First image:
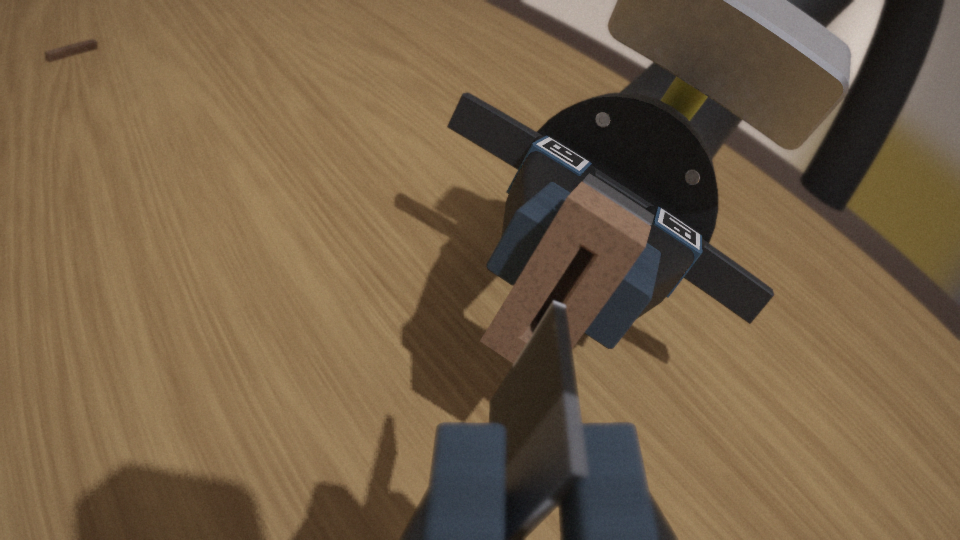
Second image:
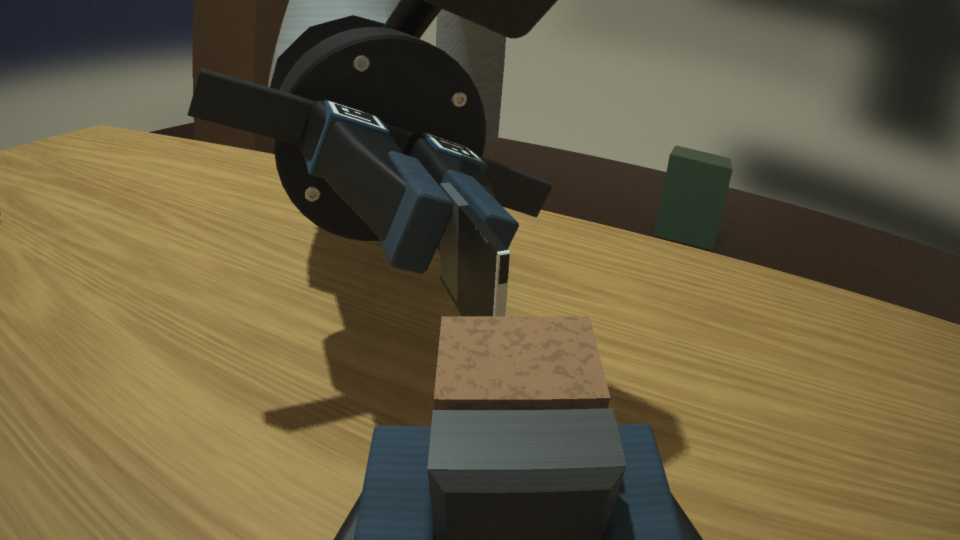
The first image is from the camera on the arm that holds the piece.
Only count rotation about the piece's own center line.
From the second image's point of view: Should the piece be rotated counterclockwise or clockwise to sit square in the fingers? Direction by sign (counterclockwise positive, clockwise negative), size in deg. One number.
-24
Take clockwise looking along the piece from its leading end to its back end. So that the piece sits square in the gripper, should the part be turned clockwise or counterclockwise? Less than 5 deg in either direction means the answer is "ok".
clockwise
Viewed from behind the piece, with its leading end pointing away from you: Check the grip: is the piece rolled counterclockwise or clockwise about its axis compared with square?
clockwise
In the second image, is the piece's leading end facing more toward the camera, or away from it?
toward
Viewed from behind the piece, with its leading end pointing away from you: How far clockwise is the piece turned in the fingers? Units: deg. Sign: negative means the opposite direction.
24
